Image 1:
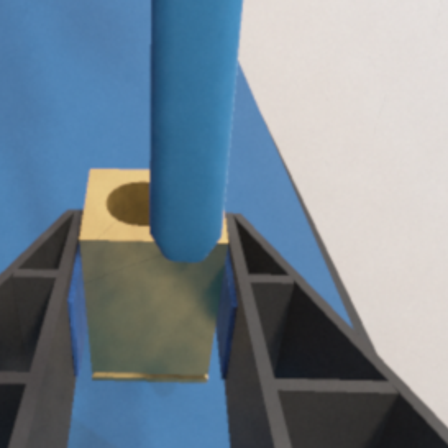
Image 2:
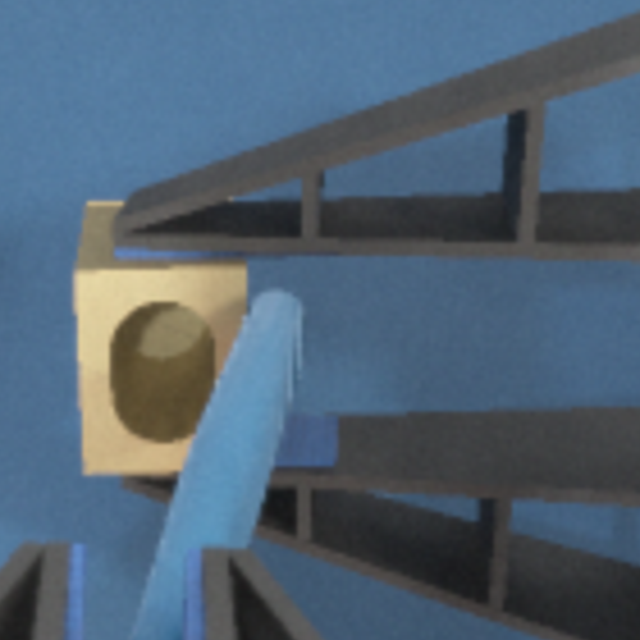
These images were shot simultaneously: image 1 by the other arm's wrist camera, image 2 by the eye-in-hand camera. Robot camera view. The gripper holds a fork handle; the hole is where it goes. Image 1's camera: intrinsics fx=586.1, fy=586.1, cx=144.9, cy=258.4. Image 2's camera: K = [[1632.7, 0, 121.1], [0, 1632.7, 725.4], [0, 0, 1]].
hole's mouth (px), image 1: (154, 203)
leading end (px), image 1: (184, 254)
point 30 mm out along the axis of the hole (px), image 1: (159, 26)
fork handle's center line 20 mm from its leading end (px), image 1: (190, 130)
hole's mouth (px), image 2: (163, 373)
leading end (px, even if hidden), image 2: (278, 329)
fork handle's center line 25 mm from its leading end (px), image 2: (253, 401)
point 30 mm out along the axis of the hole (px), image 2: (165, 463)
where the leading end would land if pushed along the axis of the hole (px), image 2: (278, 328)
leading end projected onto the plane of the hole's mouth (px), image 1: (184, 257)
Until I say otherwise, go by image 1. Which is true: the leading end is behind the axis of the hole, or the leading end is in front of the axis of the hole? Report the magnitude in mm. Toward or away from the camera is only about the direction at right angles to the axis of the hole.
in front, 12.7 mm
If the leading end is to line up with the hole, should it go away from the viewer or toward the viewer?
away
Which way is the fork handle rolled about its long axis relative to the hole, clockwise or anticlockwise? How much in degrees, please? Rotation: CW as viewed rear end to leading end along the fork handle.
clockwise, 3°
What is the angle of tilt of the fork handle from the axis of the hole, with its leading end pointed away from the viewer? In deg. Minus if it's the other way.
-10
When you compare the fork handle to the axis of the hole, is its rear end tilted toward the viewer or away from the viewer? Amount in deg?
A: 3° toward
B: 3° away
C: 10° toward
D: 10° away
D
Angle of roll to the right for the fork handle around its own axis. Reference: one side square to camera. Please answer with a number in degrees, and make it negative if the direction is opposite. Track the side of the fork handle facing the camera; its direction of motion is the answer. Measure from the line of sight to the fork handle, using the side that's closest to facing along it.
0
